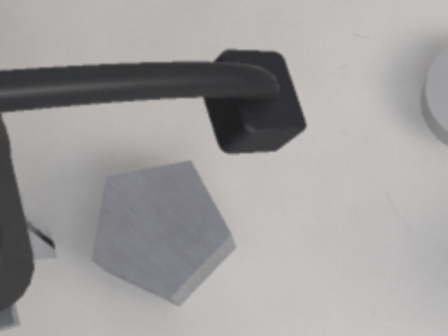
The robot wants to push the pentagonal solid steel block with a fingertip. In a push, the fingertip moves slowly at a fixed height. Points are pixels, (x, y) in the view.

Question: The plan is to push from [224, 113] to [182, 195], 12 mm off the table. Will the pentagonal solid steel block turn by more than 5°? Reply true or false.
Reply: false
